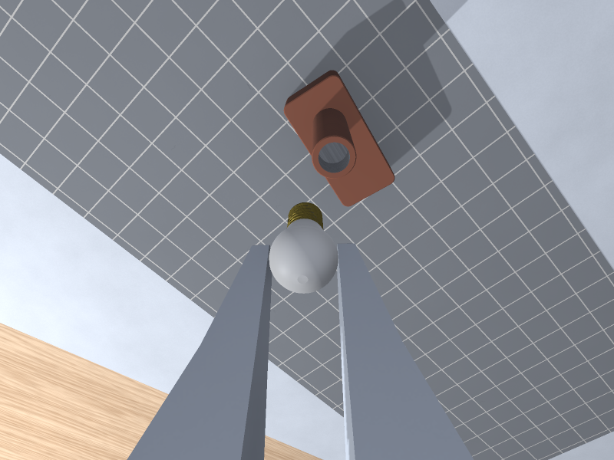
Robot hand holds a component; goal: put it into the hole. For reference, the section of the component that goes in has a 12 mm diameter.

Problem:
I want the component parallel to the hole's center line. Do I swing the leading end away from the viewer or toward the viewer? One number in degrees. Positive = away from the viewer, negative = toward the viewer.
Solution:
2.6
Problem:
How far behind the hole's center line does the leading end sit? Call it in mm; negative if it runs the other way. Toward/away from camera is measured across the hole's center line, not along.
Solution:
9.8
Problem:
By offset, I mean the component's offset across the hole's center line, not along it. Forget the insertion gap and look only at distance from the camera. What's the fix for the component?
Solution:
Move it toward the camera.
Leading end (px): (305, 216)
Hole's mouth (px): (334, 157)
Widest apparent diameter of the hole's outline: 32 px
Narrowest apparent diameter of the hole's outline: 30 px
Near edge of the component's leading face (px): (304, 201)
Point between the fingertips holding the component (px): (303, 251)
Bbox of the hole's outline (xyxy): [318, 142, 349, 172]
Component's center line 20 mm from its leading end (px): (304, 249)
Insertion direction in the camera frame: [0.02, -0.47, 0.88]
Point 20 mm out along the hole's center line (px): (336, 175)
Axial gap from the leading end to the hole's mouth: 32.4 mm
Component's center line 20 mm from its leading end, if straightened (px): (304, 246)
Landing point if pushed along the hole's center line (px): (306, 182)
